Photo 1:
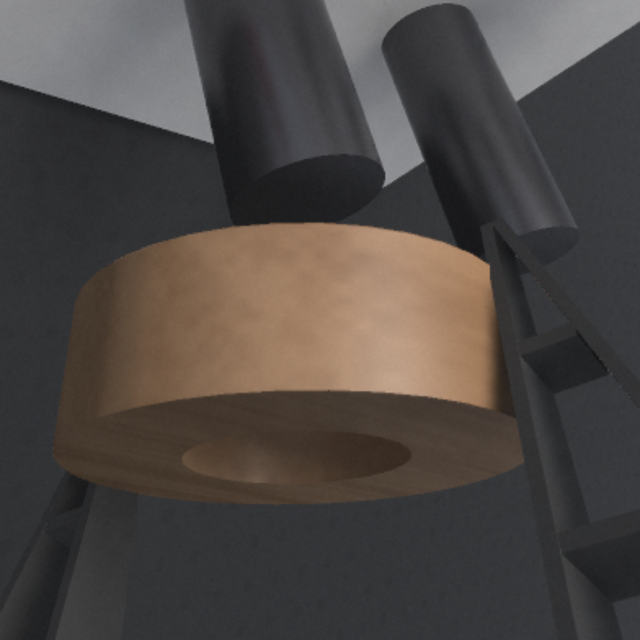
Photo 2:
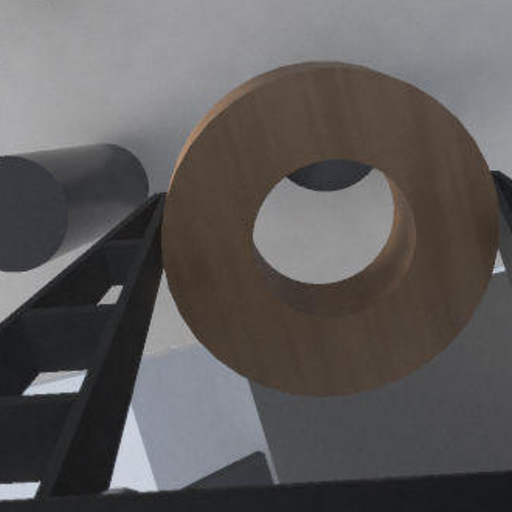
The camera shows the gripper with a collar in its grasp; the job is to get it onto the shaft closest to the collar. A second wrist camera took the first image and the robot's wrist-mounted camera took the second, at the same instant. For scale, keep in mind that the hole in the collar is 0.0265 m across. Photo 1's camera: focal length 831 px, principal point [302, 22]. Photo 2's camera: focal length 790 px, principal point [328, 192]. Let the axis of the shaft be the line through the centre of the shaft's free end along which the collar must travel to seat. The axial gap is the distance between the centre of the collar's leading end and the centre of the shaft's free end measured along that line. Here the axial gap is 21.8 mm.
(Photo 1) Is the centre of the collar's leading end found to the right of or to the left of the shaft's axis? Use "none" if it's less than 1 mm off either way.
left
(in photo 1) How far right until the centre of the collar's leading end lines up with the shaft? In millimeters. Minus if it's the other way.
+6.2
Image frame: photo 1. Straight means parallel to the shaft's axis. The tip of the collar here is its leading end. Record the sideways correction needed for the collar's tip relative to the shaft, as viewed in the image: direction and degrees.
Left, 13°
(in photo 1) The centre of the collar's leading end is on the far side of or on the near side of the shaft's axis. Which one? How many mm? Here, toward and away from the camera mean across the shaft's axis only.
near side, 13.0 mm
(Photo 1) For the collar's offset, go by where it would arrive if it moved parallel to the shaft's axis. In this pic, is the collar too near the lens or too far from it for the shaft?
Too near
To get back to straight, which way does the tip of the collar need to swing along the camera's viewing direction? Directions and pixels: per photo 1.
Toward the camera
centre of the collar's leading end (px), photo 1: [295, 318]
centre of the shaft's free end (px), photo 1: [308, 197]
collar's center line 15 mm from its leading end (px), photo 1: [296, 446]
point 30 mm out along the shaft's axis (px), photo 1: [364, 394]
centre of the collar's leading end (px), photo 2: [322, 214]
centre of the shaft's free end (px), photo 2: [325, 131]
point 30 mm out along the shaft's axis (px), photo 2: [314, 135]
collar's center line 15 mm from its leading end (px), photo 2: [334, 237]
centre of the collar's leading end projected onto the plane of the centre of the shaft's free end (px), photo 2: [328, 200]
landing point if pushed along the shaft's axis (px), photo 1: [258, 170]
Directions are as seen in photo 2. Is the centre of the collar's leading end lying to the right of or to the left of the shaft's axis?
right
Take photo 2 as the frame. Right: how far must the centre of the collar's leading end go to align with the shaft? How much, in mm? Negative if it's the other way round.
-0.8
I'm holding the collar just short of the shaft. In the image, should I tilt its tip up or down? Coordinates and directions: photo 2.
Down
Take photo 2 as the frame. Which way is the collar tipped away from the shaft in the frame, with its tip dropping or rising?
rising
